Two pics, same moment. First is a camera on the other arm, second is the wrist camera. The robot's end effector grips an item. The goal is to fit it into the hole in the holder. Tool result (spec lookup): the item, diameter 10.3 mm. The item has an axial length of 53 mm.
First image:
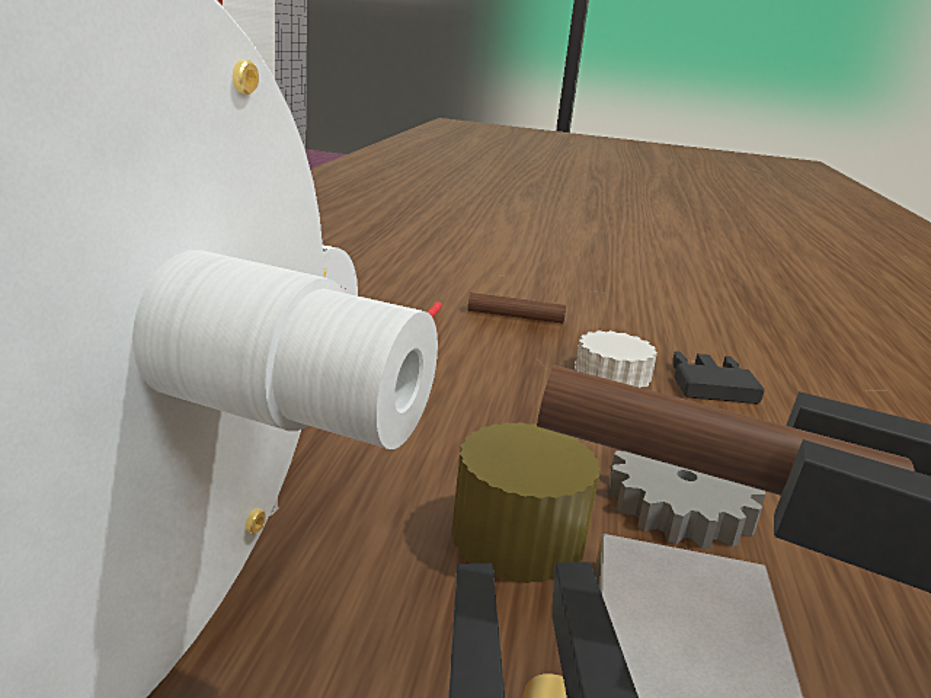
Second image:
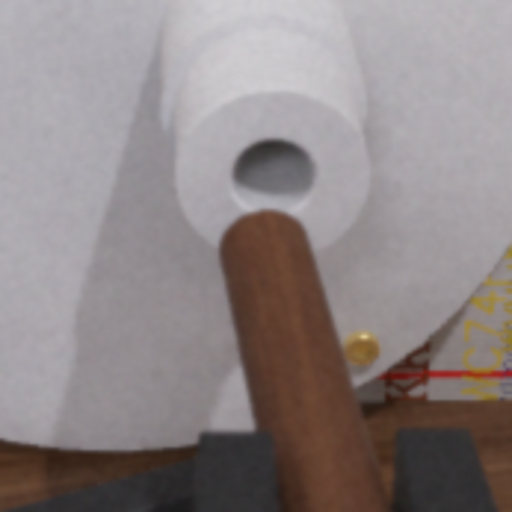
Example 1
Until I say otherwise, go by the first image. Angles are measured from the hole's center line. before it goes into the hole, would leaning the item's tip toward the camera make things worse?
yes
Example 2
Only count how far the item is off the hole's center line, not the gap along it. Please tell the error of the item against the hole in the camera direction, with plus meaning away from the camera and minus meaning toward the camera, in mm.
-5 mm
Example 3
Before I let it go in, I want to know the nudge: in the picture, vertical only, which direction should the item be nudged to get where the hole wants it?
Down
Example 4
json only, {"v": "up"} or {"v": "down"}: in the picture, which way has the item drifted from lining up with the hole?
{"v": "up"}
